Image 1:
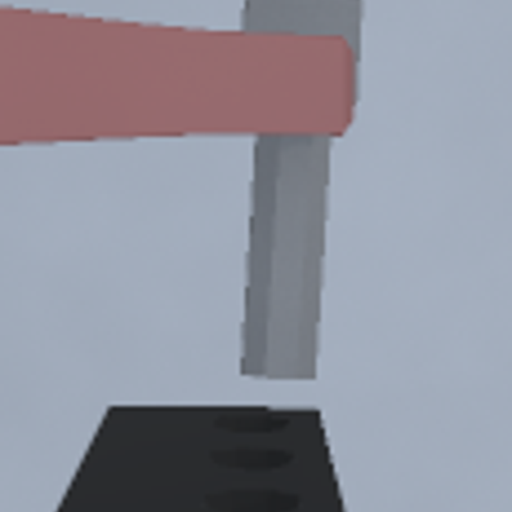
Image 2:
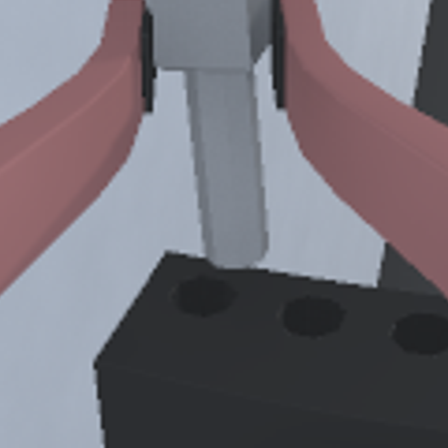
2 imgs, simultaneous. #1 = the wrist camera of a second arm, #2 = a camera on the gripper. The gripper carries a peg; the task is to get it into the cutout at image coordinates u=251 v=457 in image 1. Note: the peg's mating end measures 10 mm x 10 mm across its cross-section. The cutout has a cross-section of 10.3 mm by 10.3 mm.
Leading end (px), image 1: (277, 375)
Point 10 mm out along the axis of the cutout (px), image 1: (252, 380)
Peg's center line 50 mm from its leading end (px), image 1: (300, 13)
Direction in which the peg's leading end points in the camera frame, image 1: [-0.06, 0.99, 0.09]
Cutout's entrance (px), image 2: (311, 315)
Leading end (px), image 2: (236, 251)
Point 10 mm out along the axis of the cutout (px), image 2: (313, 268)
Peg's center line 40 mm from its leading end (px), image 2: (215, 29)
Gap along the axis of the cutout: 0.8 cm
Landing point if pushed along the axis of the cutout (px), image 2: (237, 288)
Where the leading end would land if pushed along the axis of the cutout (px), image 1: (276, 431)

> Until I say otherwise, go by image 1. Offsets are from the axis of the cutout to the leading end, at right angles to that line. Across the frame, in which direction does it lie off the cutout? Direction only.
right

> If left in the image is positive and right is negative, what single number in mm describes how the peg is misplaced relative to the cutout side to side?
-3 mm

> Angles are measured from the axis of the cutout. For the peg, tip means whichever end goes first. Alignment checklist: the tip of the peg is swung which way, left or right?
left

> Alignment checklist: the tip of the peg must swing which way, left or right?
right

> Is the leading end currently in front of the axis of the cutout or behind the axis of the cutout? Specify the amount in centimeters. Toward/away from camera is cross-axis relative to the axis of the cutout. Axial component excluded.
Behind, 1.4 cm

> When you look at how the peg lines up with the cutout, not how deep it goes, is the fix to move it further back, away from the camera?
No

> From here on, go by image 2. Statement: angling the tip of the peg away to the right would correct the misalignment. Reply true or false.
false
